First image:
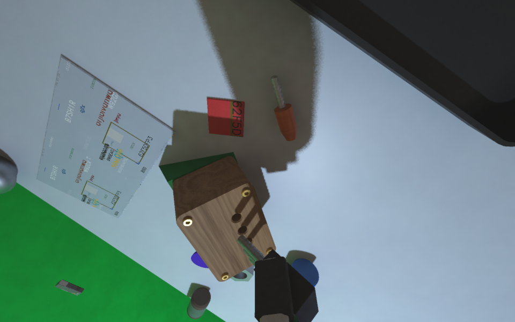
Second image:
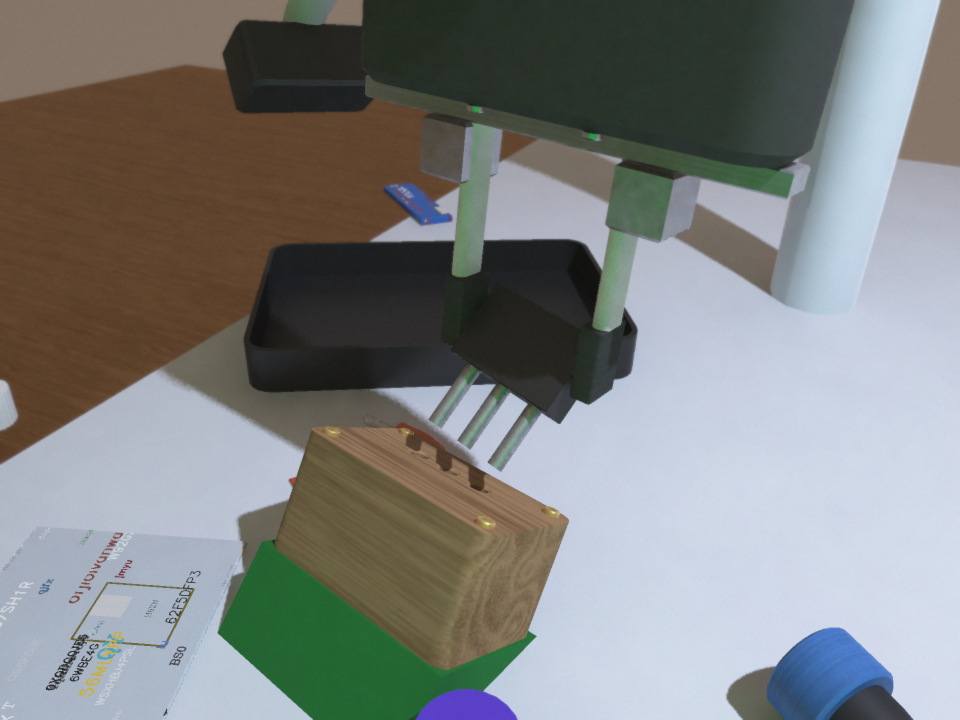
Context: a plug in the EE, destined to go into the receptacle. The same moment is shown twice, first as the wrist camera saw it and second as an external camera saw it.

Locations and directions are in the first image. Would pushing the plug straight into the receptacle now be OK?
No. Swing the plug's rear end 18° to the left and 7° nearer to the camera, pivoting on its tip. Twist it 3° clockwise, as seen from its rear end. Move the plug 0.26 cm to the right and 0.39 cm nearer to the camera. Then guide it straight in.
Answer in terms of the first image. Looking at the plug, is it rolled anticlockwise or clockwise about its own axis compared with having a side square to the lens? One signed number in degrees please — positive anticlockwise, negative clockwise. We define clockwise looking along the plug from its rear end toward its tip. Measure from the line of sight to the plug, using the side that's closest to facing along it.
-7
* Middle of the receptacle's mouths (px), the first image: (242, 230)
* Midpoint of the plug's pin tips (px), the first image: (246, 248)
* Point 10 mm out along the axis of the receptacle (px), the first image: (248, 242)
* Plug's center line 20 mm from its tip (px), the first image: (269, 272)
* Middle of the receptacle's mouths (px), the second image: (448, 470)
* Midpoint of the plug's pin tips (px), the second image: (463, 444)
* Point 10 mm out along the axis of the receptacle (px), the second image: (459, 439)
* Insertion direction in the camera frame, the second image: [-0.33, 0.94, 0.12]
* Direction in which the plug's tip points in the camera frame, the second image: [-0.57, 0.82, -0.07]
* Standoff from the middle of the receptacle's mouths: 0.98 cm
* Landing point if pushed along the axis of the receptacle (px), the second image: (452, 475)
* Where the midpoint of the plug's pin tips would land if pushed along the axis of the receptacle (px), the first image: (240, 236)
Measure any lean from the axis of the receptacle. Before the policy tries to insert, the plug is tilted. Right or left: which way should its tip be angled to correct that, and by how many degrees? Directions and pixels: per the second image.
Right, 15 degrees
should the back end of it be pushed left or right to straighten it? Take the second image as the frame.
left
